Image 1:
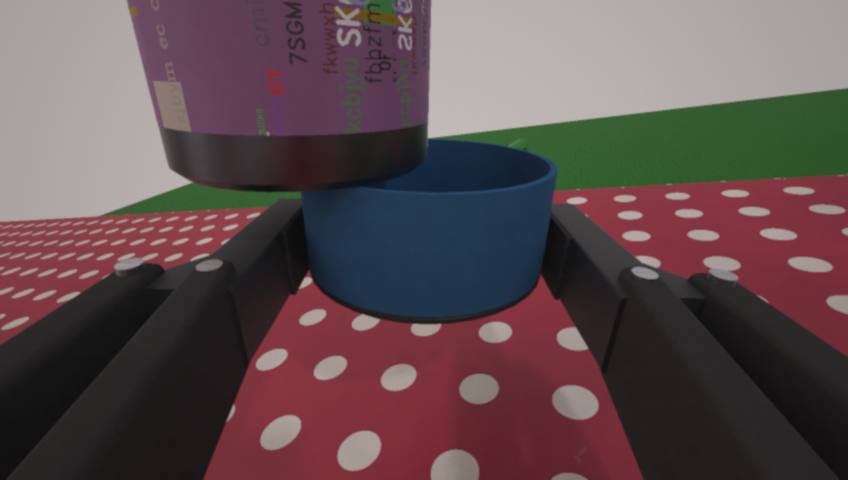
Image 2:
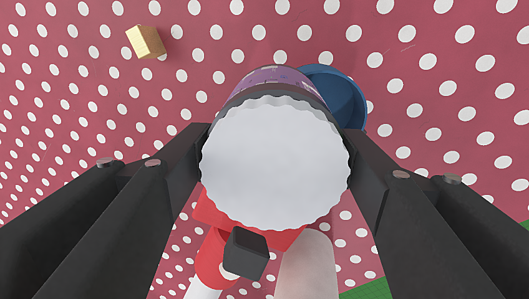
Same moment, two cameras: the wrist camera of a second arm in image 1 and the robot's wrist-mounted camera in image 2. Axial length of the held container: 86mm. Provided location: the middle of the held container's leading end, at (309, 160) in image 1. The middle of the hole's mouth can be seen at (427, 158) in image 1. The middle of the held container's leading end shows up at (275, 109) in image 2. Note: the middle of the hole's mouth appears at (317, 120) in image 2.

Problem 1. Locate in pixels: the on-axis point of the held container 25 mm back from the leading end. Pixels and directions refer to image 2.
(274, 121)
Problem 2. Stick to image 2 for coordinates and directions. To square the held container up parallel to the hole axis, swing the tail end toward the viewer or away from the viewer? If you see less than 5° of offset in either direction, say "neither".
neither
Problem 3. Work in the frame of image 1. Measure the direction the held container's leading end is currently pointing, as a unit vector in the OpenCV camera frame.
[-0.02, 0.92, 0.40]
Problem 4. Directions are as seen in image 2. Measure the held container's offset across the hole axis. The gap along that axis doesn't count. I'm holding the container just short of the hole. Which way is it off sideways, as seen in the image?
Left.
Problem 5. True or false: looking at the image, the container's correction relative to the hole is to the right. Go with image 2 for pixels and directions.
True
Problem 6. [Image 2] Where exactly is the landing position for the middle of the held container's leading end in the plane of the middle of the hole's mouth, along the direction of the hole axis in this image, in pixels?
(275, 109)
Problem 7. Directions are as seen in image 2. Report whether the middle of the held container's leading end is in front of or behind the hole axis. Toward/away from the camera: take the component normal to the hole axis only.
in front
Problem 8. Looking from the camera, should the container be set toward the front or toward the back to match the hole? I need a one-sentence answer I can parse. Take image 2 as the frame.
It should be set toward the back.
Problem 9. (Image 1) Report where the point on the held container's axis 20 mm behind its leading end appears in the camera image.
(300, 78)
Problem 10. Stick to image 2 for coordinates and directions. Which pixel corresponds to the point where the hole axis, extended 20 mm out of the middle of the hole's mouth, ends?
(322, 130)
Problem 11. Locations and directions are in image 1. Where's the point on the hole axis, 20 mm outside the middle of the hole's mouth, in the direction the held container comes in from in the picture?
(429, 81)
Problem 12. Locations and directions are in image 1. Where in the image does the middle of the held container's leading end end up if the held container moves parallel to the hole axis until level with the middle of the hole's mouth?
(309, 160)
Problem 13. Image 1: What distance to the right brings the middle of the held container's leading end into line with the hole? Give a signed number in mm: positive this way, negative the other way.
32.1
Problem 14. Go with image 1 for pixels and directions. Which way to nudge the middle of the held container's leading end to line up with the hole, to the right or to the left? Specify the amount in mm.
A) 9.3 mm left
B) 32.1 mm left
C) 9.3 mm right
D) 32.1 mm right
D
